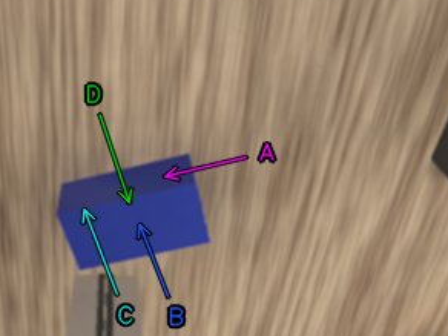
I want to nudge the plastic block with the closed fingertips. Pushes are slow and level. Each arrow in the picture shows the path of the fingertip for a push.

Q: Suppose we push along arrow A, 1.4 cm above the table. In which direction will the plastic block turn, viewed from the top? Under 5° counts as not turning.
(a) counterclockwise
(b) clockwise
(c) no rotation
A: a
